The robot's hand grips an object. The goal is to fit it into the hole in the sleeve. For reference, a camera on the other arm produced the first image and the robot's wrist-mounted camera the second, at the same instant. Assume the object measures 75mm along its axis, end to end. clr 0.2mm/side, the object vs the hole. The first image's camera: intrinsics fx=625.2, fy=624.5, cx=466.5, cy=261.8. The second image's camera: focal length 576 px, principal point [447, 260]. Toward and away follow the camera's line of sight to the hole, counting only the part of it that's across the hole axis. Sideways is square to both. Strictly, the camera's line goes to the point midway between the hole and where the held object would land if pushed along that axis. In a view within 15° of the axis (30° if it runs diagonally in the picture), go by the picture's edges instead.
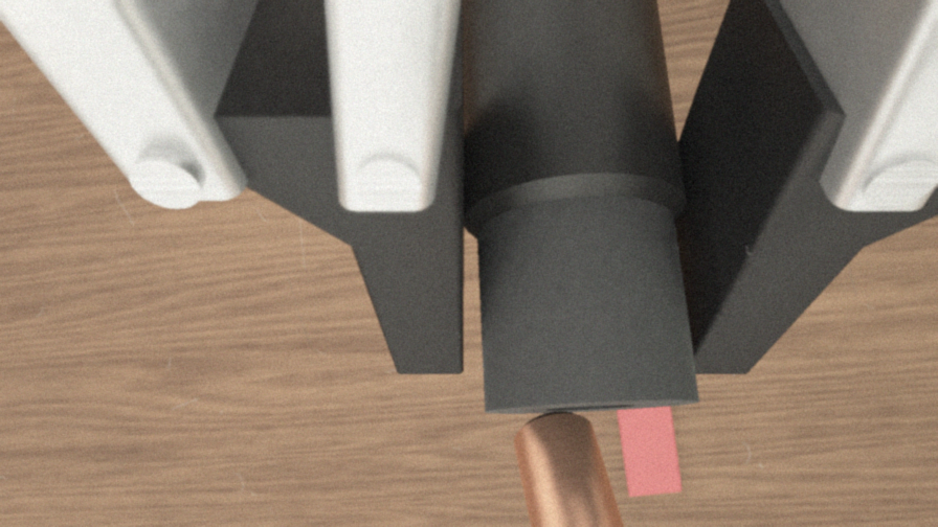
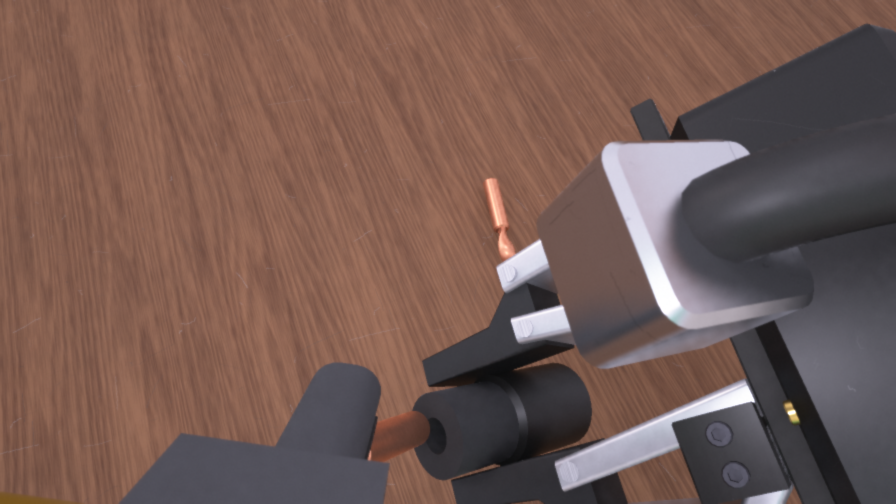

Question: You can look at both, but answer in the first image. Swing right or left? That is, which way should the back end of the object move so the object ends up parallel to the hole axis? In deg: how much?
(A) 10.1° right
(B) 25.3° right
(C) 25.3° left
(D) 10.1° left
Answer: D

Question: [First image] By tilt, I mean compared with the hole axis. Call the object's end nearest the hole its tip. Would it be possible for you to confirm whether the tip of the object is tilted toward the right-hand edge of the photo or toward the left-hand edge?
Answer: It is tilted toward the left-hand edge.

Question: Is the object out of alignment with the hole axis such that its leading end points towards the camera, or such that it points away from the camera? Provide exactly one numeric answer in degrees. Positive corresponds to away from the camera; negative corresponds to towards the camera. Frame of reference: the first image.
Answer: 28.8

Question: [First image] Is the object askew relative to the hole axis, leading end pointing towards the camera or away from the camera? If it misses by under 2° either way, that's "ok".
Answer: Away

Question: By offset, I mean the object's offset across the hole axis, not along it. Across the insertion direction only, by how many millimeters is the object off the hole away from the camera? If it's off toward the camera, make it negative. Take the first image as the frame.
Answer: +4.2 mm

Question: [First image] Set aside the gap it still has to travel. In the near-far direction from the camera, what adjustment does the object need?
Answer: Move it nearer the camera.

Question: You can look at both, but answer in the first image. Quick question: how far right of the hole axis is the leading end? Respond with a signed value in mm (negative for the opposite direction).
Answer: -4.3

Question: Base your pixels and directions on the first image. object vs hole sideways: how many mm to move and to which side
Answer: 4.3 mm, right
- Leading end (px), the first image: [551, 429]
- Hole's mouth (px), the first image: [589, 407]
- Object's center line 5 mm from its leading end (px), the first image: [562, 470]
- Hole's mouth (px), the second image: [435, 435]
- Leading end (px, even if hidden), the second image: [415, 427]
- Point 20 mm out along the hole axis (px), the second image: [368, 453]
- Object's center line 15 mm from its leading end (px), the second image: [390, 437]
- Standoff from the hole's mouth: 2.0 mm
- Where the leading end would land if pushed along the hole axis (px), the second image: [421, 426]
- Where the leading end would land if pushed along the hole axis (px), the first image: [550, 411]
